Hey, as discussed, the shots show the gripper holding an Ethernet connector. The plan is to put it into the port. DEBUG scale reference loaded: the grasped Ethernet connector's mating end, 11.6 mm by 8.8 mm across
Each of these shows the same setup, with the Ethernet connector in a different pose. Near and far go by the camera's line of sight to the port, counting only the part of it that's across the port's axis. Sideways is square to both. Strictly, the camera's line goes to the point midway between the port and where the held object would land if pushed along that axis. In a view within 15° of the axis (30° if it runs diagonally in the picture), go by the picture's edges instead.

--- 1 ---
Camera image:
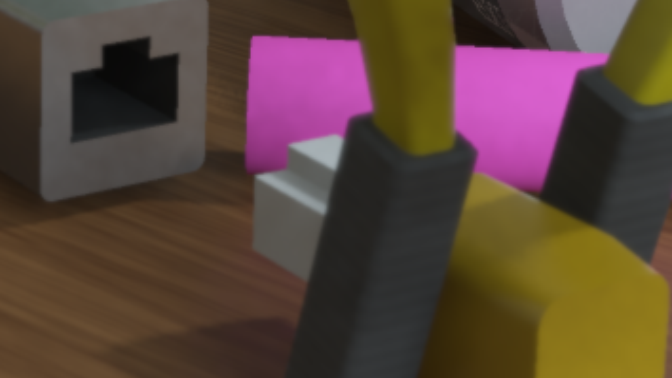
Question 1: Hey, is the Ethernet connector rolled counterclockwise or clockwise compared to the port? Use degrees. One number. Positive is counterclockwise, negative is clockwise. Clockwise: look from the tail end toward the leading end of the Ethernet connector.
0
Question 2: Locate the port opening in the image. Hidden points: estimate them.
[125, 97]
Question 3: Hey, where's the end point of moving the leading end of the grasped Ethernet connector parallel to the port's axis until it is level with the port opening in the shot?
[125, 97]
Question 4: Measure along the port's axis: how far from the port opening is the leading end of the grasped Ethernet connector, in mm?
28.9 mm

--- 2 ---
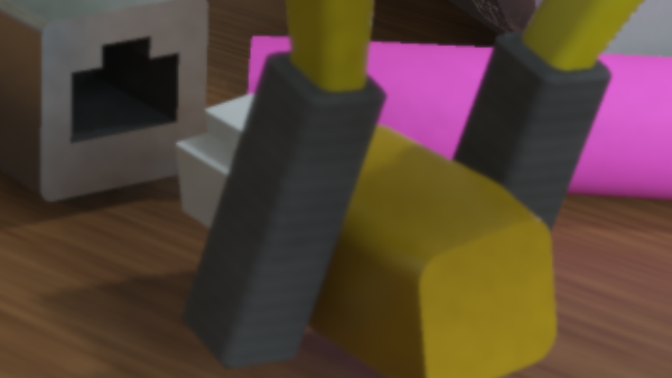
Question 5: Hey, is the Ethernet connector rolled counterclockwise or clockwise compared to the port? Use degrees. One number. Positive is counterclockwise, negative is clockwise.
8
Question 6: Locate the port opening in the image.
[125, 97]
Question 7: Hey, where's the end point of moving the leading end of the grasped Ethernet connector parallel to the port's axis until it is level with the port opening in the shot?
[125, 97]
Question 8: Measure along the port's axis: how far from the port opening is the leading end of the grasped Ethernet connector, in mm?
17.6 mm

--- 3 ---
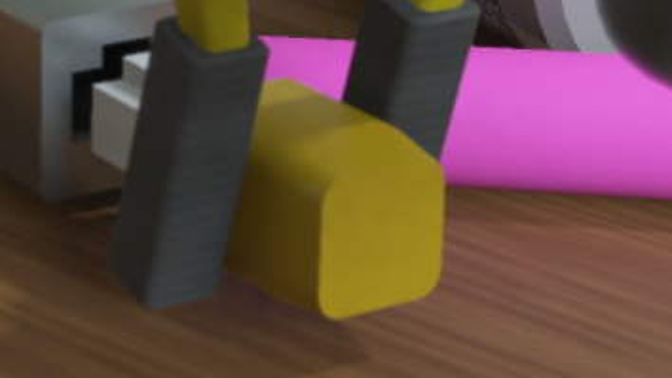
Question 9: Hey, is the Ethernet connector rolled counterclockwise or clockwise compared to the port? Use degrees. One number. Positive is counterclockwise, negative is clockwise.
0
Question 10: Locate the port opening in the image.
[125, 97]
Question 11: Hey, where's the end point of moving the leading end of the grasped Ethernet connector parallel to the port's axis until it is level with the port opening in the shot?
[127, 98]
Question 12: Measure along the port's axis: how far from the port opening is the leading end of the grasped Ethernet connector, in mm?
2.8 mm

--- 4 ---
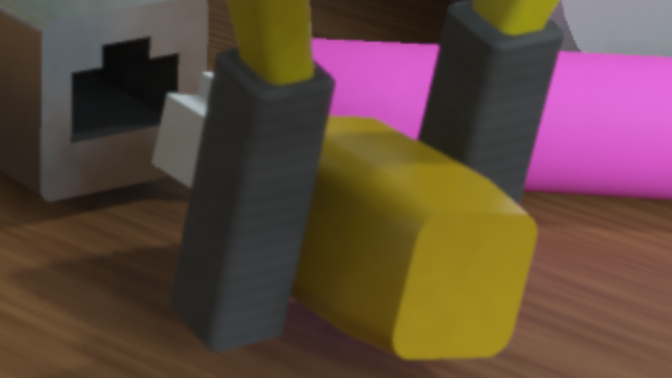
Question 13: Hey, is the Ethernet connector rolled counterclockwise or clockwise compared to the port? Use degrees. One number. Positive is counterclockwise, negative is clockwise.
-12
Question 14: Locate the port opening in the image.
[125, 97]
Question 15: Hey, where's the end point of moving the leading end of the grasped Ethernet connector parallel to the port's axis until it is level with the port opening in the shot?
[138, 90]
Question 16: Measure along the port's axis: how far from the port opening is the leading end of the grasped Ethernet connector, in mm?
12.0 mm

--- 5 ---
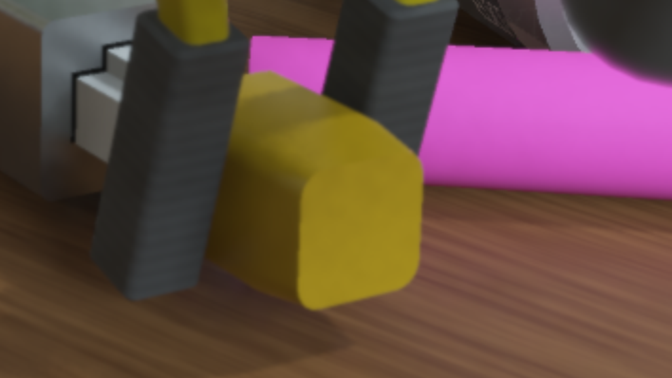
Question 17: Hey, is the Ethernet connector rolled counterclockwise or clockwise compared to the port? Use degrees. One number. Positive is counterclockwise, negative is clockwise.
0
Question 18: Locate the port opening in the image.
[125, 97]
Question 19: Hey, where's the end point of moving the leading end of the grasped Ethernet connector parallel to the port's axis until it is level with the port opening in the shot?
[126, 99]
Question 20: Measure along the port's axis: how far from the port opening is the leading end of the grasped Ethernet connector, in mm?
0.2 mm

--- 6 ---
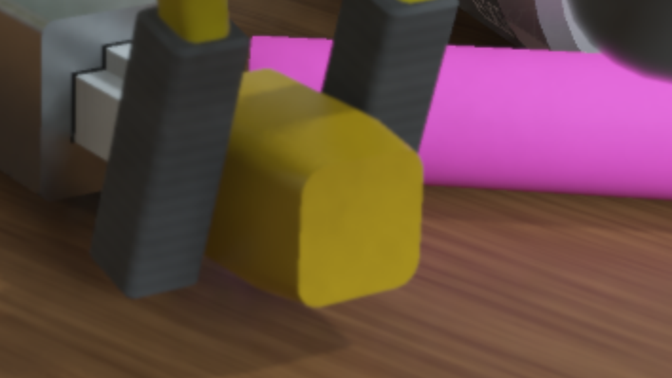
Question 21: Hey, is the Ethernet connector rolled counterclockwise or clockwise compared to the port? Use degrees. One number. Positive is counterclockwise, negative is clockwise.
0
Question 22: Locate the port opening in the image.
[125, 97]
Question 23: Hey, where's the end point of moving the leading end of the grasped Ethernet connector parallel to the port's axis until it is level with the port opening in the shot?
[125, 97]
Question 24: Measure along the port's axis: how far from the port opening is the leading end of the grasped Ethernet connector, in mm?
0.2 mm

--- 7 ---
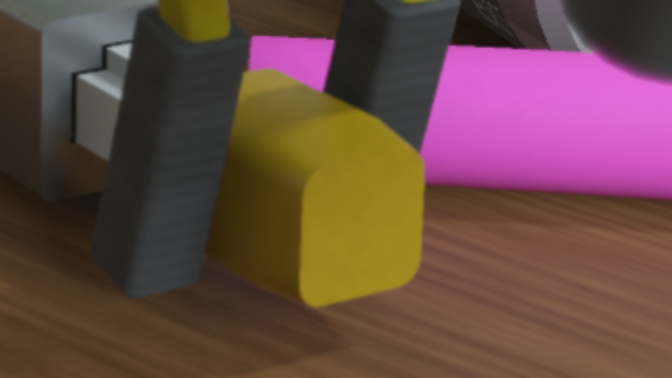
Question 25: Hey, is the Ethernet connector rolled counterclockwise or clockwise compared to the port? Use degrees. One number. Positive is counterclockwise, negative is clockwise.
0
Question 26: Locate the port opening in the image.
[125, 97]
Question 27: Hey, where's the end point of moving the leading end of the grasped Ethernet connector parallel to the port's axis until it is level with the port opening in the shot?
[125, 96]
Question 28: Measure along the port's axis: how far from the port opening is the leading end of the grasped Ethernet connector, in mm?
0.4 mm

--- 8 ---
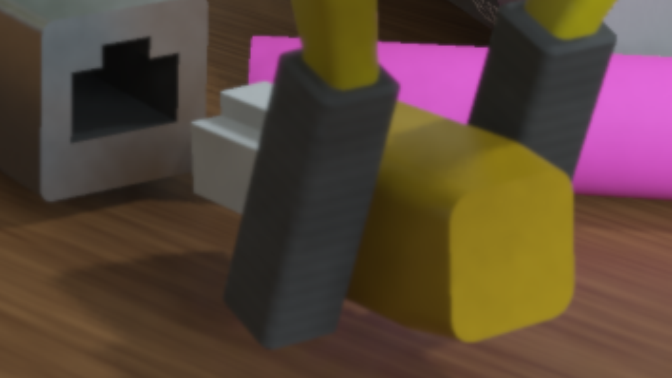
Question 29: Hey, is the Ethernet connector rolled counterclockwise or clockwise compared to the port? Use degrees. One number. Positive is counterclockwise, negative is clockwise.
2
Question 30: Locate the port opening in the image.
[125, 97]
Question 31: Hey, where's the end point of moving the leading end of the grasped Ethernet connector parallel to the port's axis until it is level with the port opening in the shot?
[155, 95]
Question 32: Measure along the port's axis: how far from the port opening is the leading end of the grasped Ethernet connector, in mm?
14.6 mm
